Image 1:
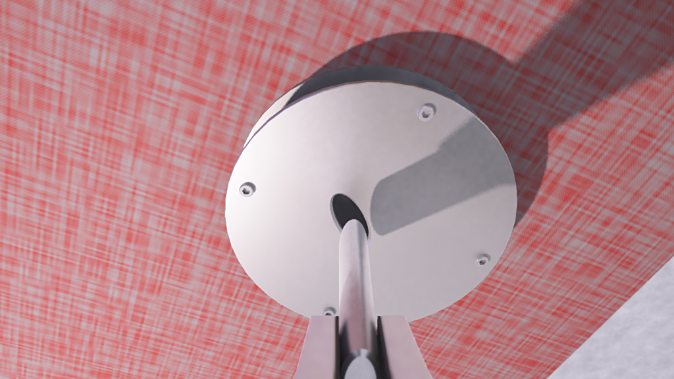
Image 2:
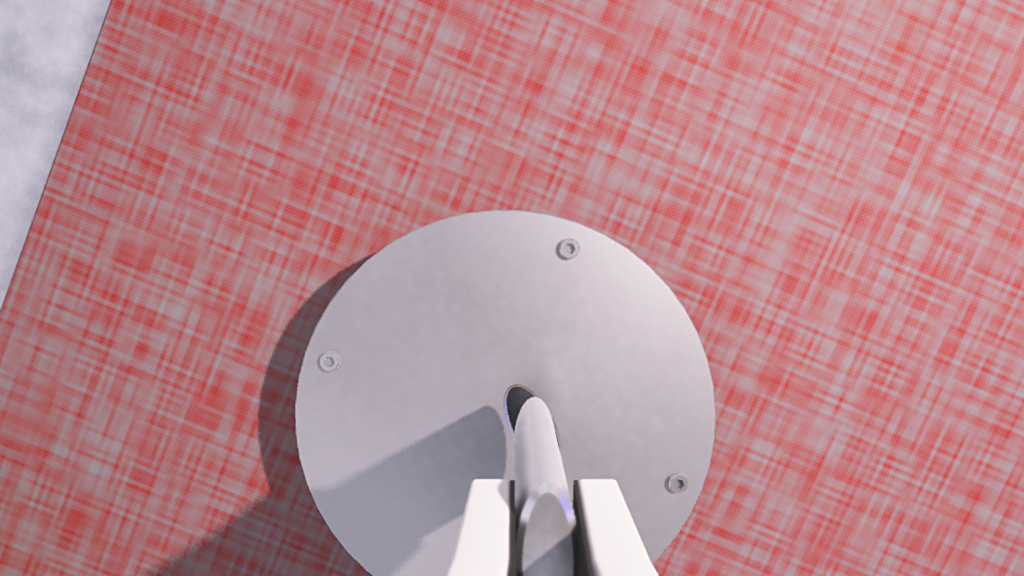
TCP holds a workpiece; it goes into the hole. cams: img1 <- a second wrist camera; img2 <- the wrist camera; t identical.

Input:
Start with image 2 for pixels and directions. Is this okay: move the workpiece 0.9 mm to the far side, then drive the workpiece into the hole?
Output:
Not yet. Roll the workpiece 25 degrees counterclockwise, as seen from its tail end. Then make that move, and slide it straight in.

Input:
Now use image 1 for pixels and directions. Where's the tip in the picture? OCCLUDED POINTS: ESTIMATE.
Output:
(353,246)

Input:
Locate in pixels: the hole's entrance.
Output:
(351,221)

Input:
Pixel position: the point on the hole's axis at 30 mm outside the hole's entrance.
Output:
(353,268)

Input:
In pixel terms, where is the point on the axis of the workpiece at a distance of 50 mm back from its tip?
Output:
(358,356)

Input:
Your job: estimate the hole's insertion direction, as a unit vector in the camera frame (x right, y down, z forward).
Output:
[0.00, -0.49, 0.87]

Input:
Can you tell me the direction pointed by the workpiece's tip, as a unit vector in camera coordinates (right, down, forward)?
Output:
[0.00, -0.49, 0.87]

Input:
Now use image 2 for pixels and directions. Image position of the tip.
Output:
(534,446)

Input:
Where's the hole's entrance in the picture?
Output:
(533,430)

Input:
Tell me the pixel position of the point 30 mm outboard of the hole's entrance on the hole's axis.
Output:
(537,468)

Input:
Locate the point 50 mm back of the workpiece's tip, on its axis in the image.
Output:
(544,535)

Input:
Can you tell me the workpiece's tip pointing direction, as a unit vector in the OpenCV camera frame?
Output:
[0.00, -0.08, 1.00]

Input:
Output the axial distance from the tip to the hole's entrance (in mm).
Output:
16.4 mm

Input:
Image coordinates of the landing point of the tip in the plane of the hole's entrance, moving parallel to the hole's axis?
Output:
(532,427)

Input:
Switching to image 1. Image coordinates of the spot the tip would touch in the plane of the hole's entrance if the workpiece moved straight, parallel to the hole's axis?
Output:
(351,222)
